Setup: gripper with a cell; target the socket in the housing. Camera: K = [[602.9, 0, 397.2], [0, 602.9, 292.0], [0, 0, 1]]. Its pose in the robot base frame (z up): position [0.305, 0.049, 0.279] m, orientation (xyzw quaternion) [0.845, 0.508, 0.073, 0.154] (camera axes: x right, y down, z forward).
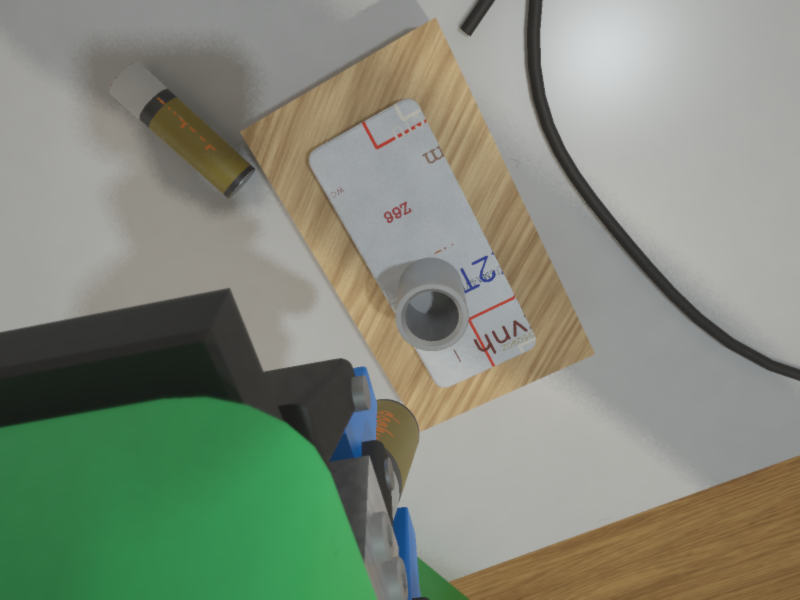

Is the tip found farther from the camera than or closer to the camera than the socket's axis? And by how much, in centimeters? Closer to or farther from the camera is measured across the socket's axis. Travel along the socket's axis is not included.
0.70 cm farther

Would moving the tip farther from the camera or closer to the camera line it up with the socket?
Closer

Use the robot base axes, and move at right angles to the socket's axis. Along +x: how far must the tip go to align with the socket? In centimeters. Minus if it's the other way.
0.04

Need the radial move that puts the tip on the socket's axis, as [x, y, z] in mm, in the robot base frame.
[0.4, 15.2, 0.0]

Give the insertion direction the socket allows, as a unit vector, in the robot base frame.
[0.00, 0.00, -1.00]

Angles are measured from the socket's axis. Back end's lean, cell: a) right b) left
b

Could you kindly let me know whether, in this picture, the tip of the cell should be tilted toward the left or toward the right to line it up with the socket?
The tip should be tilted toward the left.

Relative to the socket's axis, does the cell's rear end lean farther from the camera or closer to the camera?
Closer

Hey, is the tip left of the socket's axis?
Yes

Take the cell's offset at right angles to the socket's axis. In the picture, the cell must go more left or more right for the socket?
More right
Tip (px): [385, 433]
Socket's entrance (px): [432, 318]
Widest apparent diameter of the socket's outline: 54 px
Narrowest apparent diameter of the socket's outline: 50 px
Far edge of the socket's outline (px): [431, 342]
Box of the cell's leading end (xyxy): [351, 398, 419, 468]
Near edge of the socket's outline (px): [432, 292]
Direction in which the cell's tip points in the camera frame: [0.11, 0.01, 0.99]
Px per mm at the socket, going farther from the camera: 2.6
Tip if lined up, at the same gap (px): [437, 411]
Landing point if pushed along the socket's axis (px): [394, 335]
